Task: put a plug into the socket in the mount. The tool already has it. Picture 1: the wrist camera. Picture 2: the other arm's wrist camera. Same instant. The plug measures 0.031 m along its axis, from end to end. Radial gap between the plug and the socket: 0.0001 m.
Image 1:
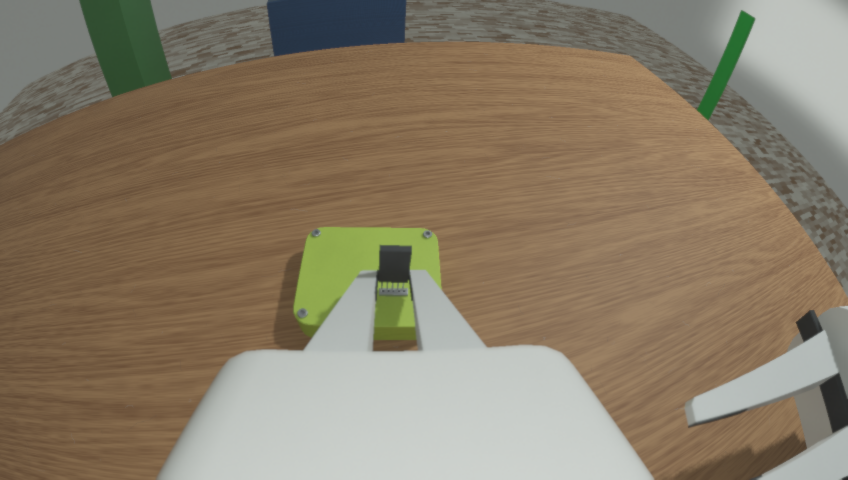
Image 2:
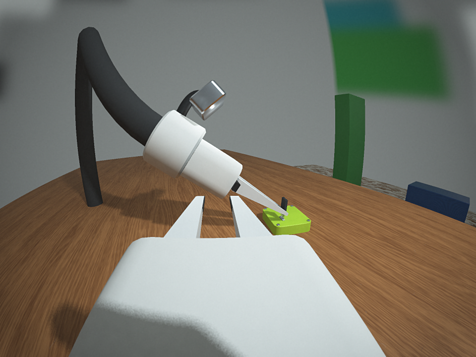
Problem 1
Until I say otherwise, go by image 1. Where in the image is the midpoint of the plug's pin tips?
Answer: (392,289)
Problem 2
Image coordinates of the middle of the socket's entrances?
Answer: (393,290)
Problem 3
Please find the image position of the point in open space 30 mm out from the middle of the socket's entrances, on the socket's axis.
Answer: (393,253)
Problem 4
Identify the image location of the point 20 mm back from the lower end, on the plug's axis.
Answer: (394,263)
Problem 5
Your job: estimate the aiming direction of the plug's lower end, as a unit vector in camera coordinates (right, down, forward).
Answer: [-0.11, 0.66, 0.74]
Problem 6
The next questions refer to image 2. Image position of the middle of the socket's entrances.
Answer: (281,217)
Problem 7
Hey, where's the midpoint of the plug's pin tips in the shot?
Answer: (282,217)
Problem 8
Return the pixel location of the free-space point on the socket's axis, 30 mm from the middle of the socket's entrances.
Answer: (283,199)
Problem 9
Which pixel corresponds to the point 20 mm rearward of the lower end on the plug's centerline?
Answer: (283,205)
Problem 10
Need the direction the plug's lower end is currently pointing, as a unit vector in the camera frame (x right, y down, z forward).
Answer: [-0.03, 0.96, 0.29]
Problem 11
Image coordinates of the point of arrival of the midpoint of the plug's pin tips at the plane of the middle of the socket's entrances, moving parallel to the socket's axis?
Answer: (282,217)
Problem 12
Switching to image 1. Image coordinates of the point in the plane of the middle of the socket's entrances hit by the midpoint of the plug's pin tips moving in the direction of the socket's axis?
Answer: (392,289)
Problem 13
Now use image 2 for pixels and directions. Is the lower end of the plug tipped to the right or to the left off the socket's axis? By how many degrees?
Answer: 3° left
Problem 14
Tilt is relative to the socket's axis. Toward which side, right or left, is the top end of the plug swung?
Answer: right
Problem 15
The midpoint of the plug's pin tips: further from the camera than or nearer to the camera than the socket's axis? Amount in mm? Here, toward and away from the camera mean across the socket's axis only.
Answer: 0.8 mm further
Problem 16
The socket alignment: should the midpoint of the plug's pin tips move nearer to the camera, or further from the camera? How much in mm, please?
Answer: 0.8 mm nearer
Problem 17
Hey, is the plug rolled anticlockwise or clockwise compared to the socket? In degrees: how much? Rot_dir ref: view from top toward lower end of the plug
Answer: 1° anticlockwise
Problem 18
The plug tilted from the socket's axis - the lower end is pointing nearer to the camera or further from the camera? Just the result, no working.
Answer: Further
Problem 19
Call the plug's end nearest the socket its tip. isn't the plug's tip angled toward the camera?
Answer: no
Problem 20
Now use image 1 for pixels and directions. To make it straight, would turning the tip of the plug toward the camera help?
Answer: No
